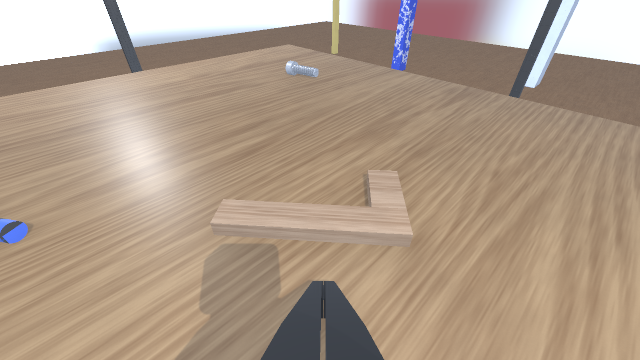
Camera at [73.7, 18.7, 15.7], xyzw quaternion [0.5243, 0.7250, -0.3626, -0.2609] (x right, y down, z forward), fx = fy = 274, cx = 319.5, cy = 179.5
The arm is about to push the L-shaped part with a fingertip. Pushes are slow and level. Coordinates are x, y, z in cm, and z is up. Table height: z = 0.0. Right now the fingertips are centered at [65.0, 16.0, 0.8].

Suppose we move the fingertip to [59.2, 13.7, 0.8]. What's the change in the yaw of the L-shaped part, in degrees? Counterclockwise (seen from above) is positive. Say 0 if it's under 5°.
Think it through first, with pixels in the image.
The push goes from [323, 289] to [317, 215].
In the image, it goes mostly up.
The center of mass is at [331, 213].
The push's line passes left of the center of mass.
Pushing up, left of the center of mass, turns it clockwise.
Answer: -11
